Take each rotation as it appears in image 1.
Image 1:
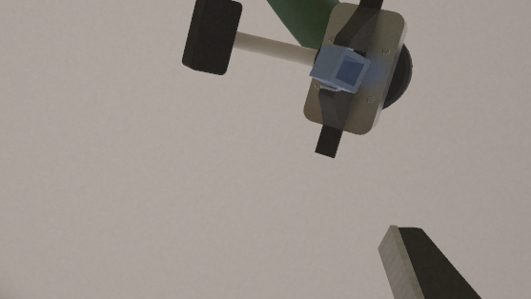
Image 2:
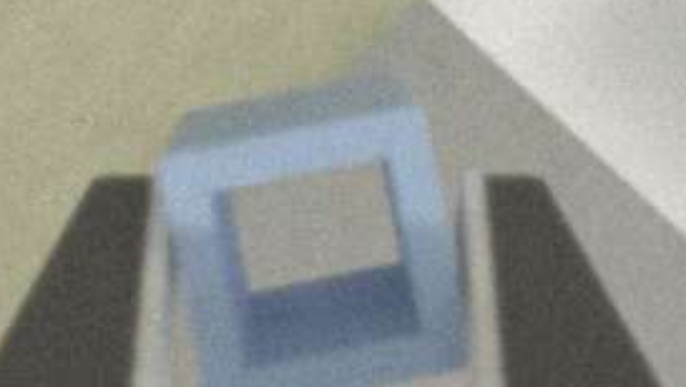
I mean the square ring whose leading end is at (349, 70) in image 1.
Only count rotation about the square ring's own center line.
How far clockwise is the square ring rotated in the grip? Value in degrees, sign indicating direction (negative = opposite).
11
